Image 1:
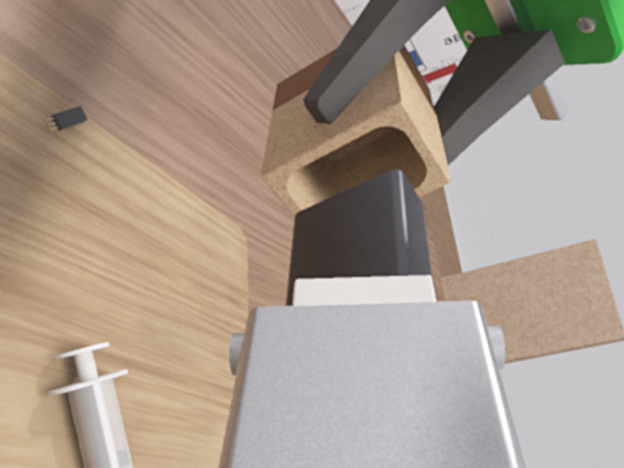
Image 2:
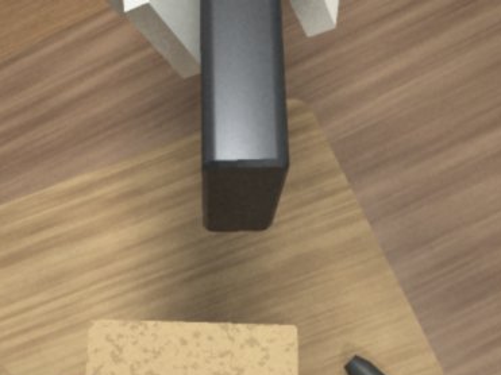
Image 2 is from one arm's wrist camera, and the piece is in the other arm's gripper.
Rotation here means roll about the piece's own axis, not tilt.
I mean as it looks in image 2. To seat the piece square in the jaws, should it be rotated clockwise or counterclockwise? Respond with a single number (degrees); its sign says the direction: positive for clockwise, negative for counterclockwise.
-27.4
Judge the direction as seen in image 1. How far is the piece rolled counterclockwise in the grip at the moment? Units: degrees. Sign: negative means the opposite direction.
27.4
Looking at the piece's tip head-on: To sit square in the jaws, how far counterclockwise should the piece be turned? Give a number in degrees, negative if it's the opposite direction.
27.4
